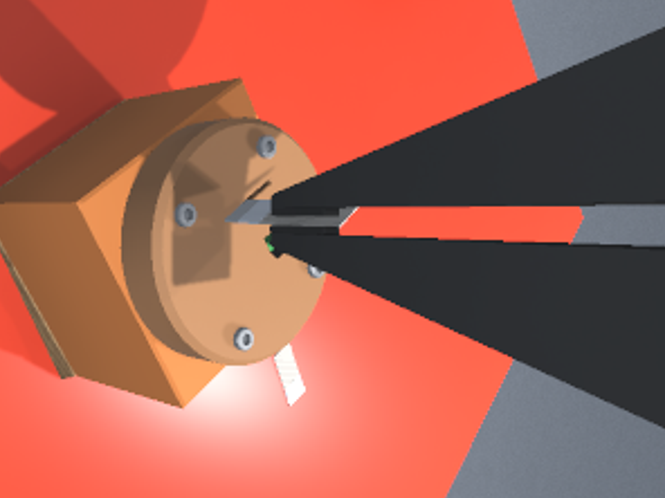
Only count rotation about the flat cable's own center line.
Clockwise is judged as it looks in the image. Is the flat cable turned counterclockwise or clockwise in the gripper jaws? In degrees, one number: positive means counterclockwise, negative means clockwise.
29
